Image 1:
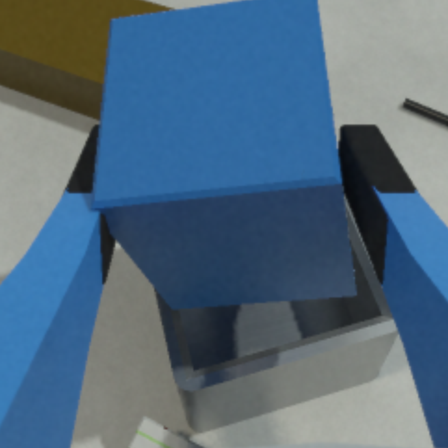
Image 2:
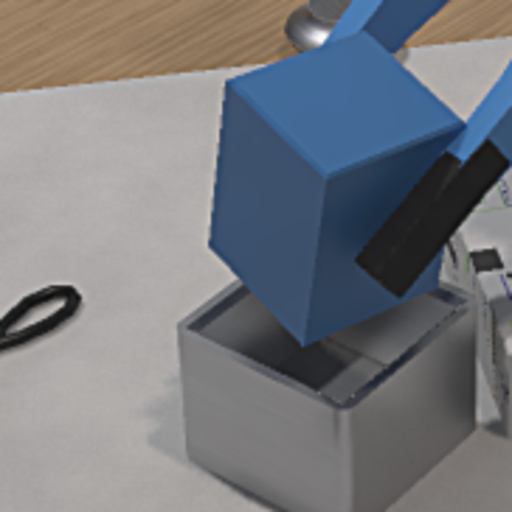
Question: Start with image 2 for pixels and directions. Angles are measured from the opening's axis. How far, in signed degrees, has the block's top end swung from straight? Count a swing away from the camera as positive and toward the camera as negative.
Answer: -6°
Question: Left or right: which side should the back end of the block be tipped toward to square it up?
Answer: Left
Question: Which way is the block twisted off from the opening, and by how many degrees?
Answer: Clockwise, 15°
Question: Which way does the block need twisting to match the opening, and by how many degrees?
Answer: Counterclockwise, 15°
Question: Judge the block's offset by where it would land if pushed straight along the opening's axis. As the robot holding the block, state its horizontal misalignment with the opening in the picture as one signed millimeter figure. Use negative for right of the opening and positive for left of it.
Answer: +0.8 mm
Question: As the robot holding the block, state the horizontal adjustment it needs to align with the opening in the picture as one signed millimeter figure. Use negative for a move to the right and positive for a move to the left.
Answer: -0.8 mm
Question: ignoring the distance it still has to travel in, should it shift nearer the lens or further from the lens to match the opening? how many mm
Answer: further from the lens, 1.0 mm
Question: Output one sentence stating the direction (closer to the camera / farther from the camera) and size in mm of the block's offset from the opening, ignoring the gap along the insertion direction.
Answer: The block is 1.0 mm closer to the camera.
